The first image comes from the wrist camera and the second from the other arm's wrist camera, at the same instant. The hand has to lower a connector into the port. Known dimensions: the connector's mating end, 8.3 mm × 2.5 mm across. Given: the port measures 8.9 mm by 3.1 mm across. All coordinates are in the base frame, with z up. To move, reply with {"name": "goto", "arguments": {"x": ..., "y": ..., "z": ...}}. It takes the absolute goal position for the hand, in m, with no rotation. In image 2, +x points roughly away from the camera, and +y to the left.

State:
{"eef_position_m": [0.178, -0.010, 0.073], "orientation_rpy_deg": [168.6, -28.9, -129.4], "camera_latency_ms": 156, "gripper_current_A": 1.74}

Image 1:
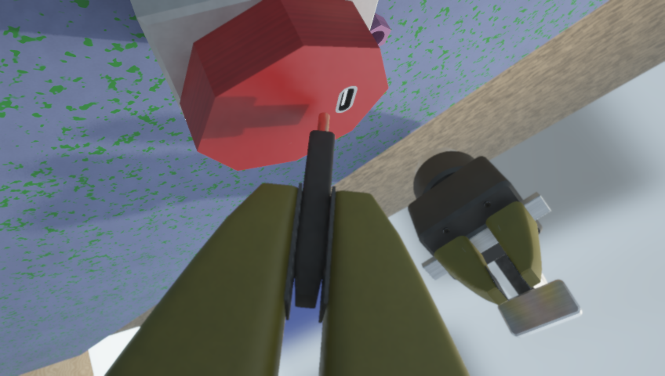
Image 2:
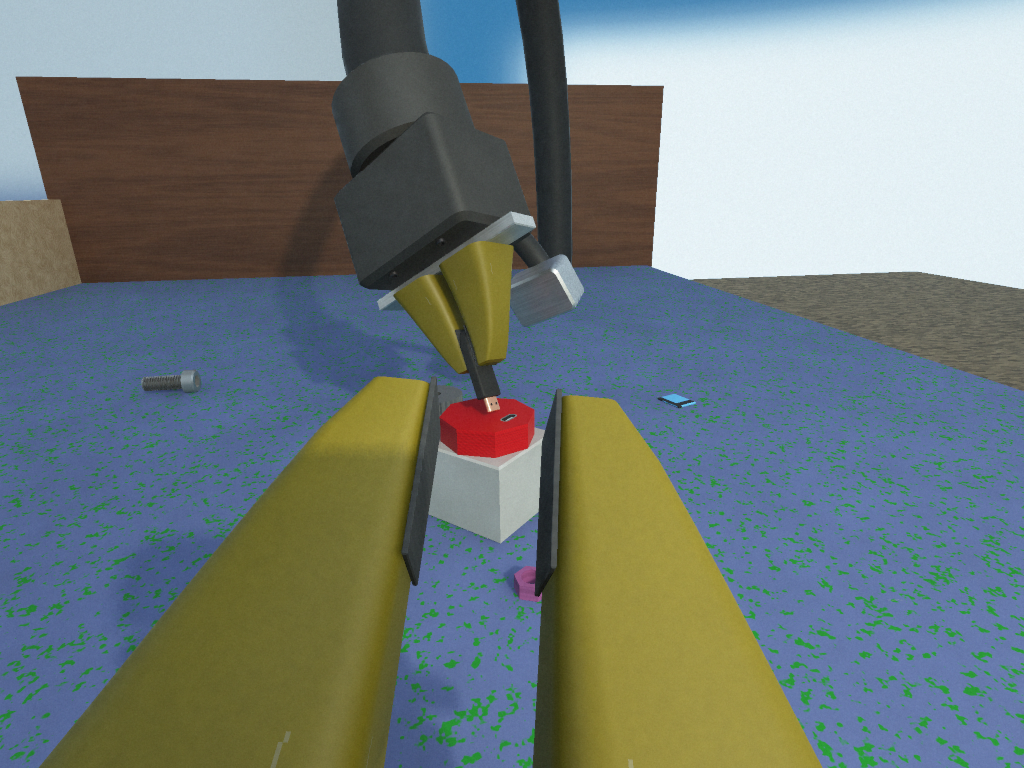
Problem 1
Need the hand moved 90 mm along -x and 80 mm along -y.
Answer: {"name": "goto", "arguments": {"x": 0.088, "y": -0.090, "z": 0.073}}
